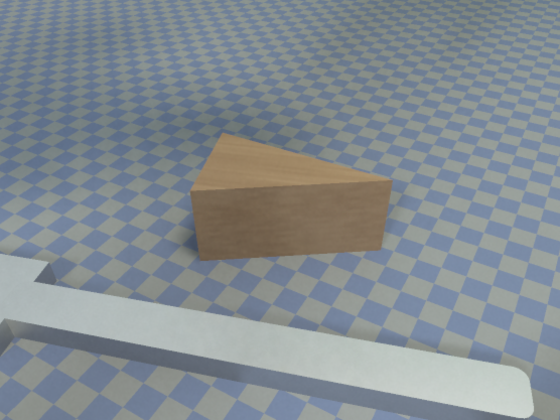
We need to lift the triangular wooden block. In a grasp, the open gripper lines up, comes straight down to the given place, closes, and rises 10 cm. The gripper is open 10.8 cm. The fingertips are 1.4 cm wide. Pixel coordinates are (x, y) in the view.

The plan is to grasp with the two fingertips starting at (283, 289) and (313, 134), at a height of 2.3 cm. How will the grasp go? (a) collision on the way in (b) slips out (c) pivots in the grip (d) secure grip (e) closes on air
d
